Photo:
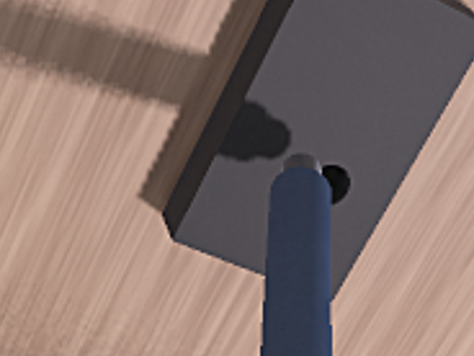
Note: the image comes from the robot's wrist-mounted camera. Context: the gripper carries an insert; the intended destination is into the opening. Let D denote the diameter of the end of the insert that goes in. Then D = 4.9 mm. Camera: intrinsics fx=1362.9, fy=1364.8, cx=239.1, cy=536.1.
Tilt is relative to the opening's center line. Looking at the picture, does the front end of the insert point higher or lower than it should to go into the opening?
higher
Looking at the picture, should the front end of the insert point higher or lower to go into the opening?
lower
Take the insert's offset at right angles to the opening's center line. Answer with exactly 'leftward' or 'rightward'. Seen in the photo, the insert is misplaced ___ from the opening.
leftward
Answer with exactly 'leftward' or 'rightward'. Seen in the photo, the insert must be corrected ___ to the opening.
rightward
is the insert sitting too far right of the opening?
no
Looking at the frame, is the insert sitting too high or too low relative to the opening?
Too high
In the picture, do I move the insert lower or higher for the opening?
Move it lower in the picture.
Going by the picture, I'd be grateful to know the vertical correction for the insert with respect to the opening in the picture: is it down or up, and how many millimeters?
Down, 4.7 mm
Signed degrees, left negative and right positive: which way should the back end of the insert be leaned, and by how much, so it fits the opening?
+15°
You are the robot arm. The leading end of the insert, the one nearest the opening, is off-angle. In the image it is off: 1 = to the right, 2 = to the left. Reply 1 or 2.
1
